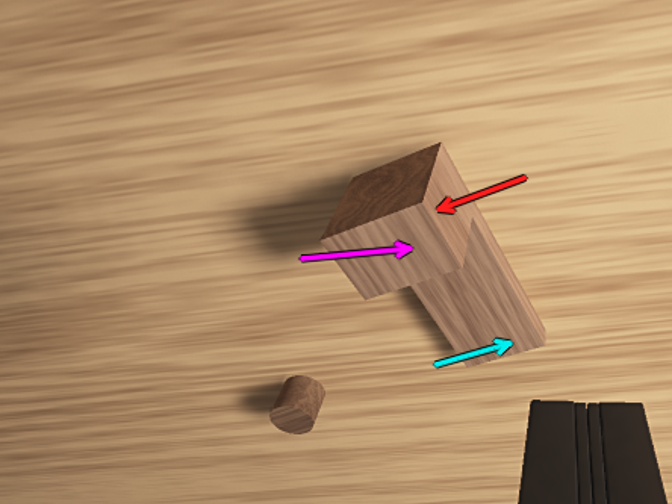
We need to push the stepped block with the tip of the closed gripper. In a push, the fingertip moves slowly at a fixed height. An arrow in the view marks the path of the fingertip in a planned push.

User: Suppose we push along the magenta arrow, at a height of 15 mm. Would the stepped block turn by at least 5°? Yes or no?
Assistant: No

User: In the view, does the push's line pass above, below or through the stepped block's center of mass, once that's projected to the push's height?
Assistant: Through it

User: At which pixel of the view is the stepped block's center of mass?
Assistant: [433, 251]

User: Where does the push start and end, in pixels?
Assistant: From [302, 258] to [409, 248]
